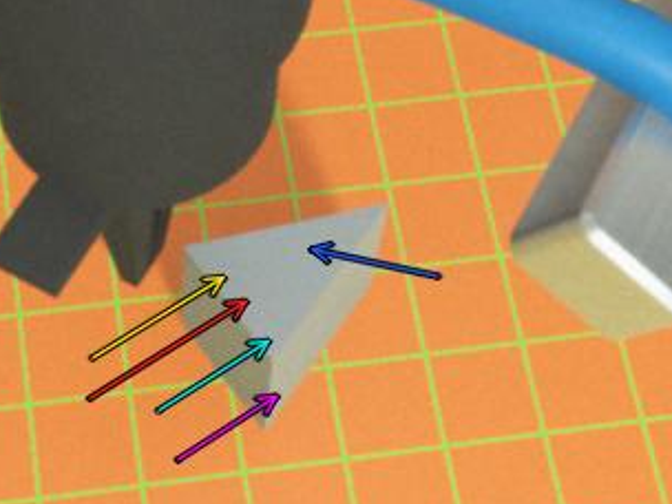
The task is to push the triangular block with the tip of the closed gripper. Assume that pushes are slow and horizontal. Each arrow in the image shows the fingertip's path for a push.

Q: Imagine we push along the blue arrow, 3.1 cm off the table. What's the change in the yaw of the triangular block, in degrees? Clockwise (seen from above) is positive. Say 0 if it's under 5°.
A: -23
